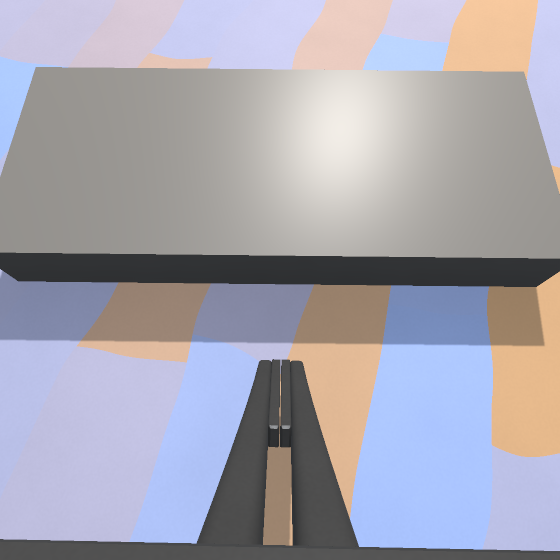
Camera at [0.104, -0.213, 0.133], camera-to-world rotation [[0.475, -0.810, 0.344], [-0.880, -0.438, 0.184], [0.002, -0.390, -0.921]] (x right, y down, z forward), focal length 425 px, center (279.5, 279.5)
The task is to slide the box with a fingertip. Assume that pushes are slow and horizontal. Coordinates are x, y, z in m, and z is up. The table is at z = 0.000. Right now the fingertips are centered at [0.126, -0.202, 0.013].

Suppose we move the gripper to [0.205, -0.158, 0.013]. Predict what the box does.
It slides along with almost no turn.
